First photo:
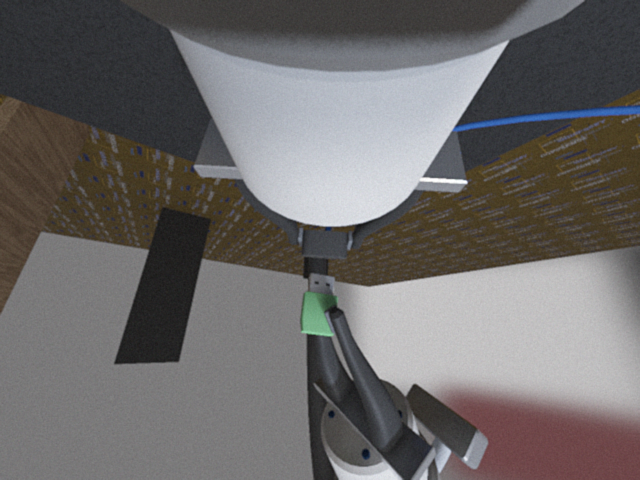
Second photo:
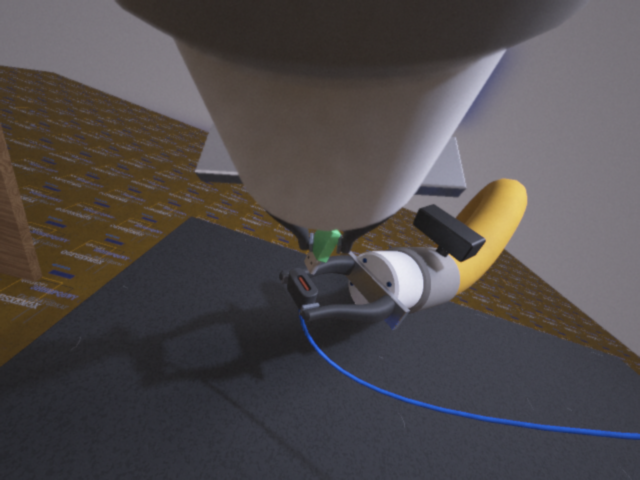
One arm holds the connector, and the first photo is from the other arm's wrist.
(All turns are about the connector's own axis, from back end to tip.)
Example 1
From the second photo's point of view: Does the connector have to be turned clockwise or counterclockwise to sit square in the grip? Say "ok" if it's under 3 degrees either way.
clockwise
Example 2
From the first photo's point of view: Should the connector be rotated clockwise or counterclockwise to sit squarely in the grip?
clockwise
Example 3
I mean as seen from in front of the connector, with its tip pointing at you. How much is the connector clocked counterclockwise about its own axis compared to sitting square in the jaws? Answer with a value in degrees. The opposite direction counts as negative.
-24
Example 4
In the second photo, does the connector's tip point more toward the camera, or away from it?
away
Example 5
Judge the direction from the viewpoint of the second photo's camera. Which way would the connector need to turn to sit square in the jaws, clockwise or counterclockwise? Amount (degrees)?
clockwise, 24 degrees
